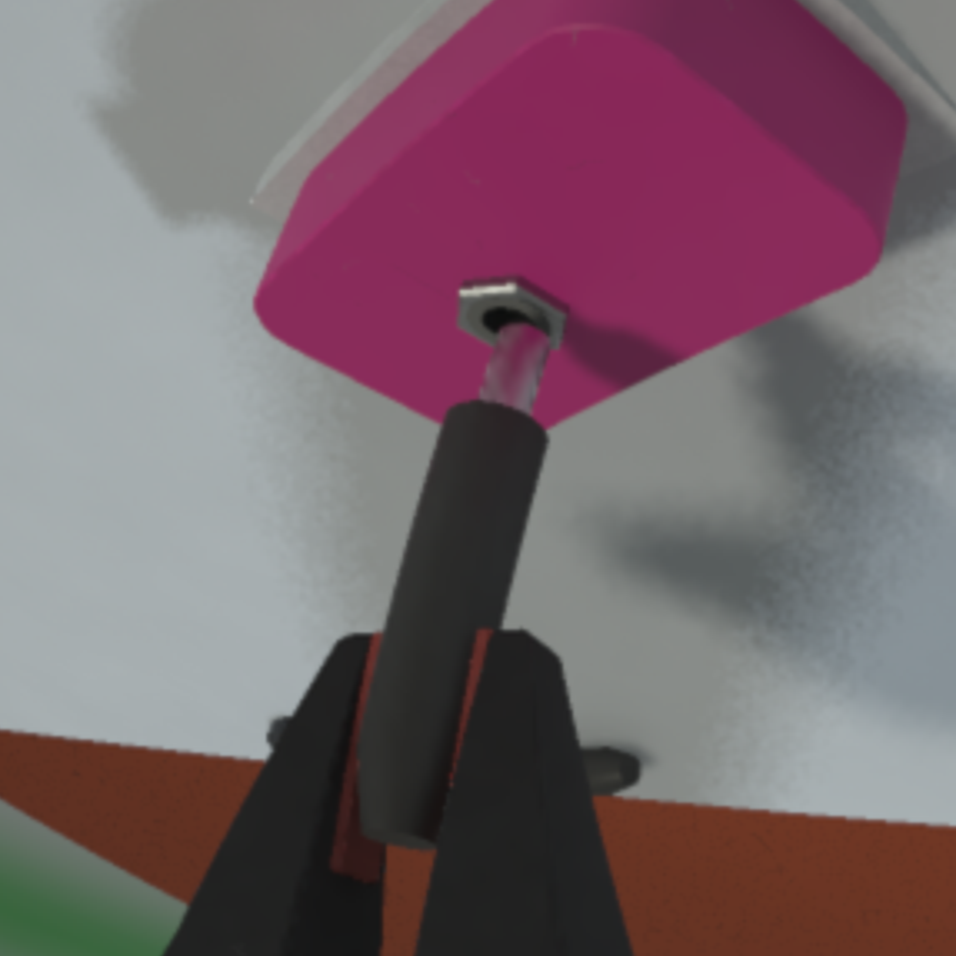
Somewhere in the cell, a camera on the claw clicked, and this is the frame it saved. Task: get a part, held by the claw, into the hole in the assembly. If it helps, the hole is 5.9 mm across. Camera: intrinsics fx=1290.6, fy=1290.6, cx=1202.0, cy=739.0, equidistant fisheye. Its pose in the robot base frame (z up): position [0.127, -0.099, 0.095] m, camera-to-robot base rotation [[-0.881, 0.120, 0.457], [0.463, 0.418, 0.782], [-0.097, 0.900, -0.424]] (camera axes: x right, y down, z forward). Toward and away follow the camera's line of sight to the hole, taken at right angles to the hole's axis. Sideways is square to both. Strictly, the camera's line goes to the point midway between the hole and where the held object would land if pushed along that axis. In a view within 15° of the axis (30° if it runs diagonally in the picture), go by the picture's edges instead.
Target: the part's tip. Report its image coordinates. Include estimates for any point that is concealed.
[527, 333]
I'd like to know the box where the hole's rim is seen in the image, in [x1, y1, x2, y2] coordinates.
[481, 306, 536, 340]
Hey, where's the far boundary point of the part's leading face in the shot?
[523, 343]
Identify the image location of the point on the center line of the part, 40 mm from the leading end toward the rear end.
[420, 727]
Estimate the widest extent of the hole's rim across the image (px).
57 px
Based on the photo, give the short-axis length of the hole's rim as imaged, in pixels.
31 px
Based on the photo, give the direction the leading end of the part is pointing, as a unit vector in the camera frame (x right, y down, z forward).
[0.03, -0.95, 0.32]
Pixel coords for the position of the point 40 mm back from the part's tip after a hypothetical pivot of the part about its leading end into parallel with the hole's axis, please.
[428, 731]
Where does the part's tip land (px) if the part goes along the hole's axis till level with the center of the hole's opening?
[530, 324]
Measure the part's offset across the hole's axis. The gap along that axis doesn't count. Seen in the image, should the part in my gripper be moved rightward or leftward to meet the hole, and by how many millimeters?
Leftward, 2.1 mm
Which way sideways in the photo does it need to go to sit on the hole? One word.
left
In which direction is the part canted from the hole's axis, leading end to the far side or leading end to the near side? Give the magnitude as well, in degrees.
Far side, 1°
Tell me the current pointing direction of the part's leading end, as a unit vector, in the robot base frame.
[0.01, -0.13, -0.99]
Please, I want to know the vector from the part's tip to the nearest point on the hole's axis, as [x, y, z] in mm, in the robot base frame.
[1.8, -1.4, 0.2]
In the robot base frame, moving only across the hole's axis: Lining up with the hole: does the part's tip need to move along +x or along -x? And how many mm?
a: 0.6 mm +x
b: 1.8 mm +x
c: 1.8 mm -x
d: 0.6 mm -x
b
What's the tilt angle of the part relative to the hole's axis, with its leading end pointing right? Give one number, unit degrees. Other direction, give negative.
1
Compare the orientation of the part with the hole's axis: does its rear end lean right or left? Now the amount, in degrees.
Left, 1°
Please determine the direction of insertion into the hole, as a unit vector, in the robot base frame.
[0.00, -0.16, -0.99]
